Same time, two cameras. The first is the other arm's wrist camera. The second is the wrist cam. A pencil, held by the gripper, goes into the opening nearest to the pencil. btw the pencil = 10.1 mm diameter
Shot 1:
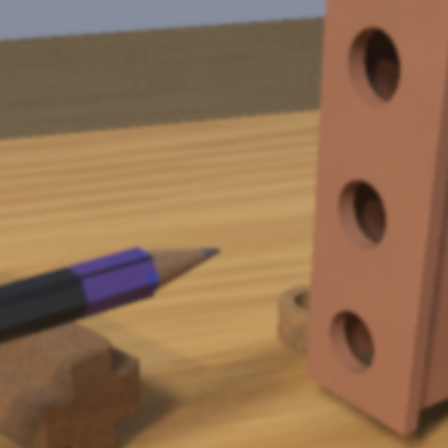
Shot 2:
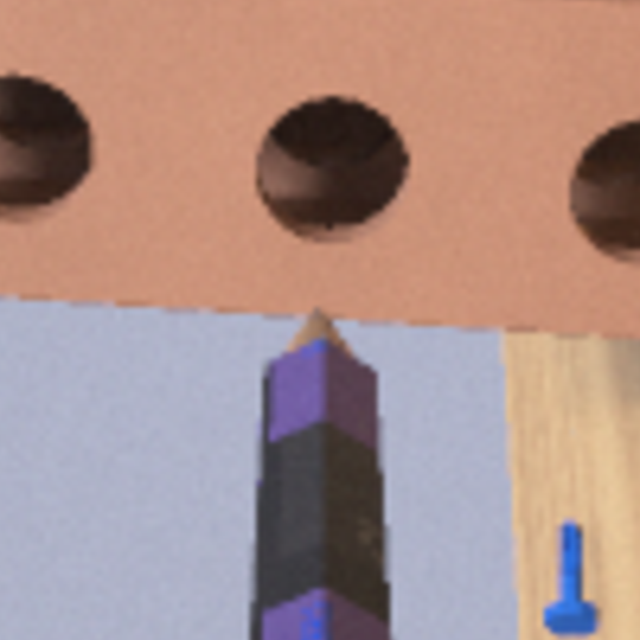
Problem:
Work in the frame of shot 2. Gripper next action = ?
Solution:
It's lined up and straight, so guide it straight in.
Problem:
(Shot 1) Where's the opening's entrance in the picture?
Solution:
x=361, y=214
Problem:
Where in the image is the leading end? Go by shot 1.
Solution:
x=218, y=250
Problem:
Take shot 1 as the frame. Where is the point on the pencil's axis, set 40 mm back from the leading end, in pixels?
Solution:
x=42, y=302
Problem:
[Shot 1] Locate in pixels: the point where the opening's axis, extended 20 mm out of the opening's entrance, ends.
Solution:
x=291, y=235
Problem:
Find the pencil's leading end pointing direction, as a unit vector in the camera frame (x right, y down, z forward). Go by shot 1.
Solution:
[0.81, -0.32, 0.49]
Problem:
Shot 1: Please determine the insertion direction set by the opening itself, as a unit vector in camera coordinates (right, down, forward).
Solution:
[0.81, -0.32, 0.49]
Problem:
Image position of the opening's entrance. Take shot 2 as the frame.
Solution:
x=332, y=171
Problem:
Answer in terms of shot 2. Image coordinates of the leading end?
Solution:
x=318, y=314
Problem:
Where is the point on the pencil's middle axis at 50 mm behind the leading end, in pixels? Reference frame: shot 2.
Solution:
x=318, y=591
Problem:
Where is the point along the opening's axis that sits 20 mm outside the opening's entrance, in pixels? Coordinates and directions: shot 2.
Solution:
x=334, y=238
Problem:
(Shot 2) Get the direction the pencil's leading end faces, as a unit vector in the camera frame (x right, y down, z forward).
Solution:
[-0.01, -0.32, 0.95]
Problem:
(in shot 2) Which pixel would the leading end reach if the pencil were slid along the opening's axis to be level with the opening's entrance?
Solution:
x=318, y=170
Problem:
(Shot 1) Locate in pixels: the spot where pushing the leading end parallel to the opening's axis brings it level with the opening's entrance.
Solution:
x=362, y=208
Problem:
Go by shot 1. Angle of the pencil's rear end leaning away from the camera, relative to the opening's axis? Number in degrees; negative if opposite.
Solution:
0
